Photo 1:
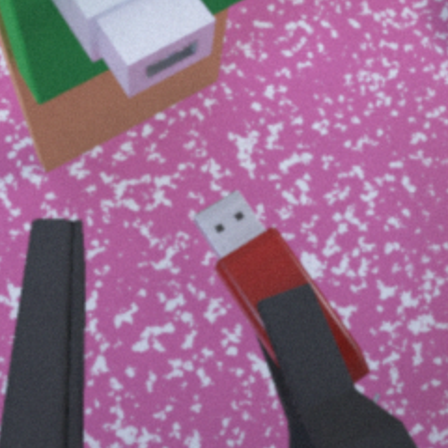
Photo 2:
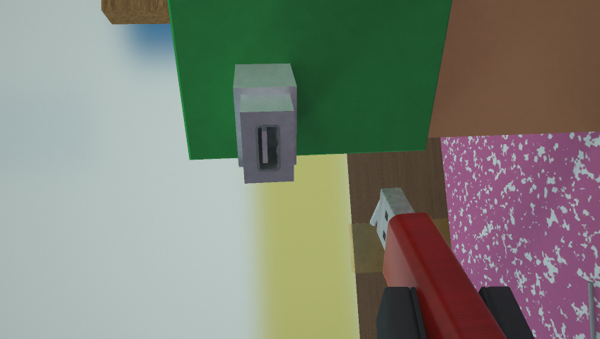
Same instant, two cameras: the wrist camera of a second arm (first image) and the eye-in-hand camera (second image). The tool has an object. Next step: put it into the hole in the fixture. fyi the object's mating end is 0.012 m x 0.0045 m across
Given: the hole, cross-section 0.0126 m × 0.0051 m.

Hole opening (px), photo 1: (171, 59)
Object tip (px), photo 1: (215, 205)
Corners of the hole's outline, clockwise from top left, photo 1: (146, 66), (197, 40), (195, 52), (146, 78)
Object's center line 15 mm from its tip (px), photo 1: (251, 258)
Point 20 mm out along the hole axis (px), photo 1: (224, 132)
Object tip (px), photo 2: (388, 209)
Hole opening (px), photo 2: (268, 148)
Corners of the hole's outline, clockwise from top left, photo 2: (257, 127), (277, 126), (278, 168), (259, 169)
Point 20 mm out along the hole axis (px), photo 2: (271, 188)
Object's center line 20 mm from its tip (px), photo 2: (419, 272)
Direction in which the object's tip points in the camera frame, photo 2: [-0.10, -0.50, 0.86]
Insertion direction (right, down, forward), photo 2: [-0.10, -0.50, 0.86]
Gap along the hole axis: 25.7 mm
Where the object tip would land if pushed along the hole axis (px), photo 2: (361, 155)
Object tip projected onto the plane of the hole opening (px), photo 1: (157, 119)
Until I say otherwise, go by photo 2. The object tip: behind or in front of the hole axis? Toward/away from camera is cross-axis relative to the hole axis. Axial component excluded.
Behind
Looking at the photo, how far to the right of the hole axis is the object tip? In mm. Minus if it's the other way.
+23.8
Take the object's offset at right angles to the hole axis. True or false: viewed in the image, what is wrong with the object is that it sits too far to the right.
True
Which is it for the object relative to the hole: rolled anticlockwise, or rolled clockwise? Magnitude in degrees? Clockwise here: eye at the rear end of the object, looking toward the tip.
1.4° anticlockwise
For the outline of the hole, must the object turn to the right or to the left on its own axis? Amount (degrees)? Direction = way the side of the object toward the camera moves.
1.4° right
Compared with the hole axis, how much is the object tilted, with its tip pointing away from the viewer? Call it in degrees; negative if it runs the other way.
0.0
